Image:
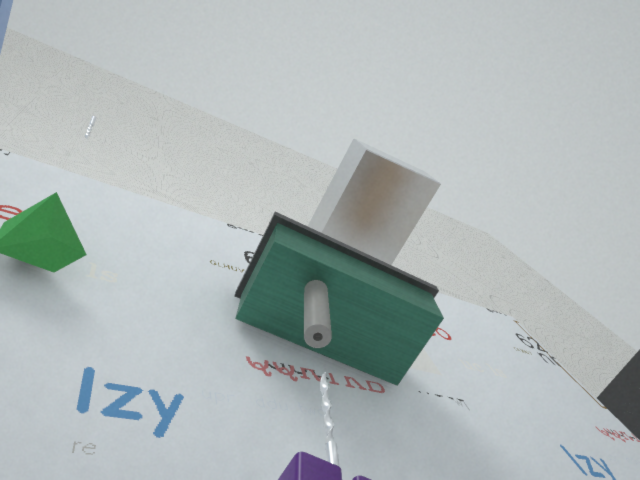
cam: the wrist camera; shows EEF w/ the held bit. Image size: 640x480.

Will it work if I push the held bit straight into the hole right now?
No. Swing the held bit's back end 2° toward the viewer, pivoting on its leading end. Shift the held bit 1.4 mm to the left and 2.5 mm away from the viewer. Then slide it straight in.
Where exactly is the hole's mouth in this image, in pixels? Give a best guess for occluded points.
[317, 336]
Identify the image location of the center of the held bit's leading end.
[323, 375]
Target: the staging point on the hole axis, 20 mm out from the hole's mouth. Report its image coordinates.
[319, 369]
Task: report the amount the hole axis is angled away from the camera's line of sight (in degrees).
33
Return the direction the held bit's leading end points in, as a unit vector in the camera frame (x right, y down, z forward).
[-0.05, -0.41, 0.91]
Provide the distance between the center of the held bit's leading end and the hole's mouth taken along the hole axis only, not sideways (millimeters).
26.8
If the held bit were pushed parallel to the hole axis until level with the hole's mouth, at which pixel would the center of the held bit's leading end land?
[321, 330]
